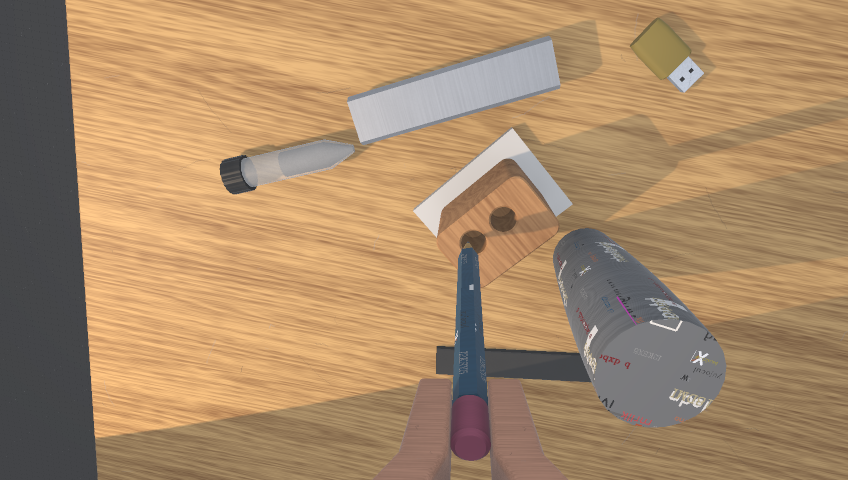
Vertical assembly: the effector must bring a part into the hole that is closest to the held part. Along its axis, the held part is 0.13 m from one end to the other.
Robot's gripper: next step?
Shift the part 2.6 mm right and 1.6 mm farther from the camera. Then guide it straight in.

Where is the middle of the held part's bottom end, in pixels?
(468, 242)

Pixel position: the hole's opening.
(473, 243)

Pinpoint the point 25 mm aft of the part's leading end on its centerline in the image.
(468, 262)

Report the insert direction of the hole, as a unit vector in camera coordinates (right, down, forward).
[0.07, -0.34, 0.94]

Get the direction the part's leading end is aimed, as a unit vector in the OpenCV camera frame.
[0.07, -0.34, 0.94]

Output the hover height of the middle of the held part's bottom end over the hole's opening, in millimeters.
3.5

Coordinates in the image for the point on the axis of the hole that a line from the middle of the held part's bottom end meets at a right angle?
(473, 245)
